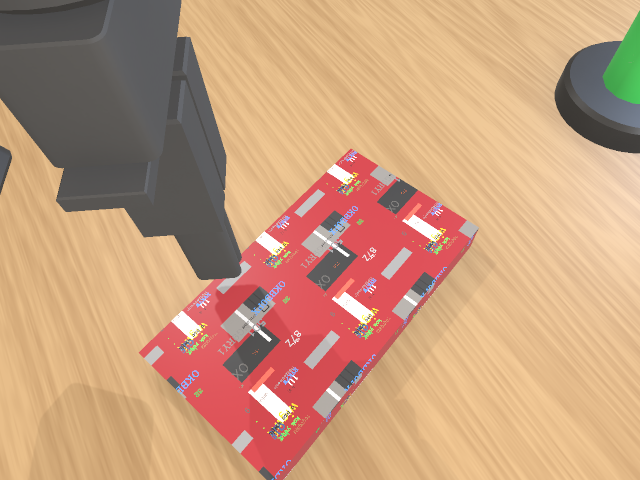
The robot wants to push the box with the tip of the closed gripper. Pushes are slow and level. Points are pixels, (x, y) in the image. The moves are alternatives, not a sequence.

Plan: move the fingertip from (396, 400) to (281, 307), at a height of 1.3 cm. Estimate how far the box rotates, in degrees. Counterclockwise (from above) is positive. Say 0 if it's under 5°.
-30

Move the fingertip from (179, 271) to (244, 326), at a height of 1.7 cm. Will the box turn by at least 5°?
Yes

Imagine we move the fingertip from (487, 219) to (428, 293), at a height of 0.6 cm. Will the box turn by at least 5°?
Yes.
